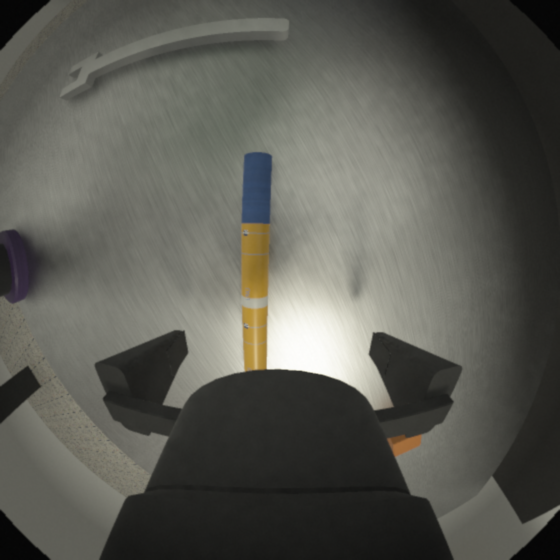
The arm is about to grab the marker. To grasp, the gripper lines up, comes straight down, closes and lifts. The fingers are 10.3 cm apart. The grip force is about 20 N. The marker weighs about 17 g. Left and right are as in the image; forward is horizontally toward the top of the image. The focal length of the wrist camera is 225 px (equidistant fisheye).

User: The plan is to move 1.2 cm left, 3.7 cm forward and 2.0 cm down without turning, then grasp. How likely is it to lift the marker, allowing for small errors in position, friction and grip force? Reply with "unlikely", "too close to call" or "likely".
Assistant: too close to call

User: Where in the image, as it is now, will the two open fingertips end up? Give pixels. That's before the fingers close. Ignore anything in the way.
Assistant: [173, 269] and [346, 270]

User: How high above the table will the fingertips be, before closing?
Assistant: 1.3 cm

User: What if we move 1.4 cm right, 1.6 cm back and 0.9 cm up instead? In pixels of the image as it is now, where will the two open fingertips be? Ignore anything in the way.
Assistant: [209, 377] and [392, 373]

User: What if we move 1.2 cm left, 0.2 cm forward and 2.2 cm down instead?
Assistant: [182, 322] and [341, 325]

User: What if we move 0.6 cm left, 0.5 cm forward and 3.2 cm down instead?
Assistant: [195, 313] and [347, 315]

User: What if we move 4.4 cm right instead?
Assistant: [264, 345] and [430, 336]

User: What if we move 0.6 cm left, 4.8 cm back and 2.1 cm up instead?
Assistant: [181, 424] and [355, 428]
